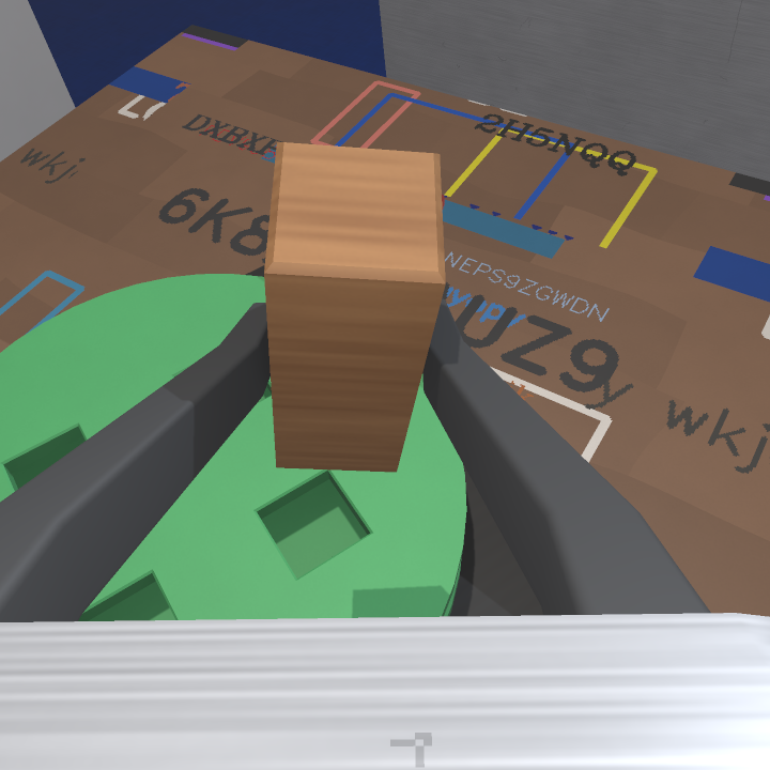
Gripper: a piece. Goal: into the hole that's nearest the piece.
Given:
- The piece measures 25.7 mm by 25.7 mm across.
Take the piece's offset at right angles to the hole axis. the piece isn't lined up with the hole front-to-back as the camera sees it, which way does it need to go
back, away from the camera

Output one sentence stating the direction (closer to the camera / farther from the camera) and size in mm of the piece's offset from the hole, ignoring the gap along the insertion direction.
The piece is 16.1 mm closer to the camera.

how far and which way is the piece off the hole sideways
12.4 mm right

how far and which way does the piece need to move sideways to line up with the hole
12.4 mm left

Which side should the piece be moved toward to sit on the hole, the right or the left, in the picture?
left

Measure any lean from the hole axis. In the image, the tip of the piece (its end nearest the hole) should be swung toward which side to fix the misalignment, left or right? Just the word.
right

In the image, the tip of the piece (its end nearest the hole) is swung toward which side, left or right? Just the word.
left

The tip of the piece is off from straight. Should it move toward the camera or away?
toward

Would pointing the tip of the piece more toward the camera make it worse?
No

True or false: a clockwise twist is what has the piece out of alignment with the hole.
True
